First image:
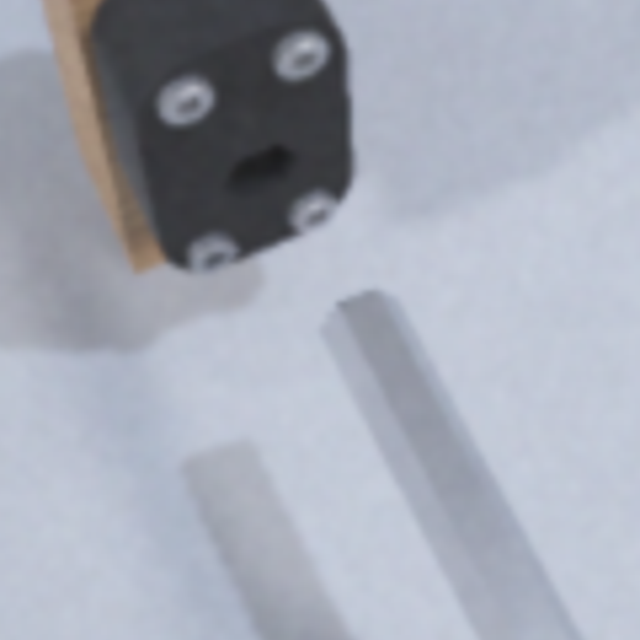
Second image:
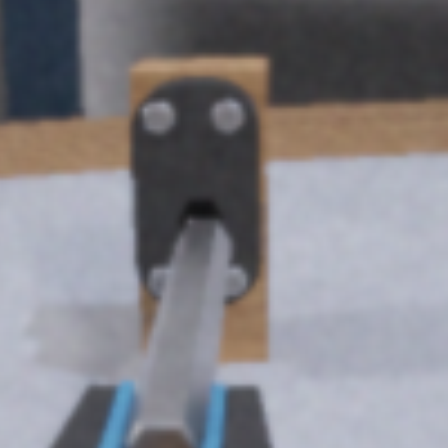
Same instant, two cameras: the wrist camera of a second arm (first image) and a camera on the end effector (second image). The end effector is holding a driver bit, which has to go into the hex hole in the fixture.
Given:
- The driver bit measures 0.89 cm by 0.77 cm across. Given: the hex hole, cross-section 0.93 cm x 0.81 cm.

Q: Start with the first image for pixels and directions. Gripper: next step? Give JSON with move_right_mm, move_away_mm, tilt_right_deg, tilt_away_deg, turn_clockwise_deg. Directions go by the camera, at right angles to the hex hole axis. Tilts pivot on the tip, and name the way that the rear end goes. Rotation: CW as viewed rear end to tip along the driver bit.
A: {"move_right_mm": -2.2, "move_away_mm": 1.6, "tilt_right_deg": 0, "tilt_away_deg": -1, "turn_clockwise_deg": -1}
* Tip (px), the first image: (356, 310)
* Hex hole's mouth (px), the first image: (261, 172)
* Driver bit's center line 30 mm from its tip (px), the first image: (489, 562)
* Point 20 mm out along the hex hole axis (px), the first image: (338, 323)
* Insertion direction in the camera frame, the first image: [-0.45, -0.73, 0.52]
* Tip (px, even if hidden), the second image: (204, 242)
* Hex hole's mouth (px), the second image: (201, 221)
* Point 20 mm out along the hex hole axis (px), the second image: (193, 253)
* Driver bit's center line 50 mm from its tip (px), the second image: (179, 365)
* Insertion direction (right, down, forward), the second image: [0.00, -0.30, 0.95]
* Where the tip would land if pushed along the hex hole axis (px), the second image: (210, 211)
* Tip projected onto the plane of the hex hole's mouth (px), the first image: (275, 156)
